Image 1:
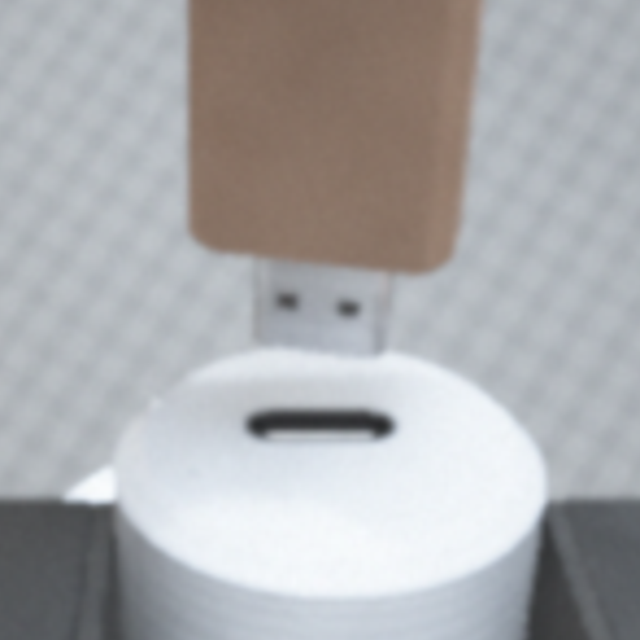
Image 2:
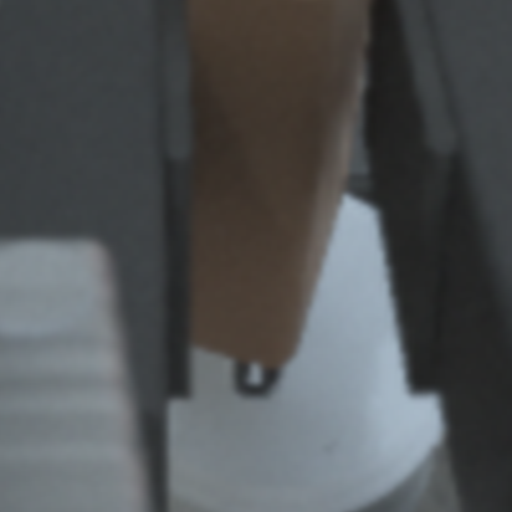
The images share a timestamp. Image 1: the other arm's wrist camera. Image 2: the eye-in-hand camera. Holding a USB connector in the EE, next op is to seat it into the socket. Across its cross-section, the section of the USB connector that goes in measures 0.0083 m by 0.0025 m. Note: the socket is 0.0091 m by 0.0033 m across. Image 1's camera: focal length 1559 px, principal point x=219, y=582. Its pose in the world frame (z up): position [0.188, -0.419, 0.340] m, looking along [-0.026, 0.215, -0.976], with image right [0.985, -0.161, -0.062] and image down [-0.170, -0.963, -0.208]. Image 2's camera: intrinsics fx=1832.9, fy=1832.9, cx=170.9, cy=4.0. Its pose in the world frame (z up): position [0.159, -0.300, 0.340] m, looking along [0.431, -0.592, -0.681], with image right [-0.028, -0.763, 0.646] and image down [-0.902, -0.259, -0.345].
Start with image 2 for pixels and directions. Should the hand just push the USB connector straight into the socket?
No. Roll the USB connector 14 deg anticlockwise, as seen from its back end. Then push it straight in.
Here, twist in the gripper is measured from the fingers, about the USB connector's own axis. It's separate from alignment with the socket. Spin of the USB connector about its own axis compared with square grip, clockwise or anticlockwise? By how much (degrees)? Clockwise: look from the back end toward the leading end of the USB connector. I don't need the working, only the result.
clockwise, 19 deg
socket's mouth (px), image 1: x=320, y=425
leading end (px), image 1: x=320, y=346
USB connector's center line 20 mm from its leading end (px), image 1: x=336, y=7
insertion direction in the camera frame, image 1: [0.00, 0.80, 0.61]
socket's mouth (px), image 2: x=256, y=335
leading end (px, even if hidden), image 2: x=261, y=305
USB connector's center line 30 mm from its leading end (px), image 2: x=281, y=74
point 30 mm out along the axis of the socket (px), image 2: x=275, y=123
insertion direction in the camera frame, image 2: [0.00, 0.56, 0.83]
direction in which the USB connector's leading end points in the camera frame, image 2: [0.00, 0.57, 0.82]
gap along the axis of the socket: 5.7 mm
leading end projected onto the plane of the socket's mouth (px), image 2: x=258, y=339
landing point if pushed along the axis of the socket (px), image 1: x=316, y=426
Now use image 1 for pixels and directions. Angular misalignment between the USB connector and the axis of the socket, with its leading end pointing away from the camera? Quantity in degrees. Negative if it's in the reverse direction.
0
